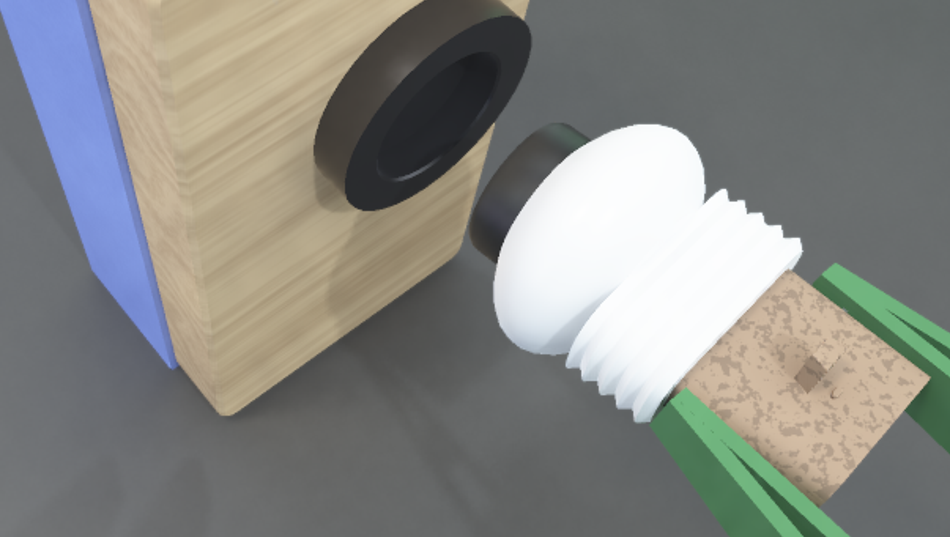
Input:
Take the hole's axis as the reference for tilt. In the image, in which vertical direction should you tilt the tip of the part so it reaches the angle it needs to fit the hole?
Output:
Up
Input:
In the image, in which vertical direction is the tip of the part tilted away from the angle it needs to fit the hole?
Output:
Down
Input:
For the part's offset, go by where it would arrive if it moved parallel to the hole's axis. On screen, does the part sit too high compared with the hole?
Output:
Yes
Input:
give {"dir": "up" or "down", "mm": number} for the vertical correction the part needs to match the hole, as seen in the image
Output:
{"dir": "down", "mm": 0.9}
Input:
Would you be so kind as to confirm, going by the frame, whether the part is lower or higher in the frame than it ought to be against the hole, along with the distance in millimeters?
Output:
Higher, 0.9 mm
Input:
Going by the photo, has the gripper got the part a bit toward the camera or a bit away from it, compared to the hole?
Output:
A bit toward the camera, 1.9 mm.
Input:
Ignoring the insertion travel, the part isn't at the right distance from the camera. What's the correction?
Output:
Move it farther from the camera.
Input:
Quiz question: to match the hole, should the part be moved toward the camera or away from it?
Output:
Away from it
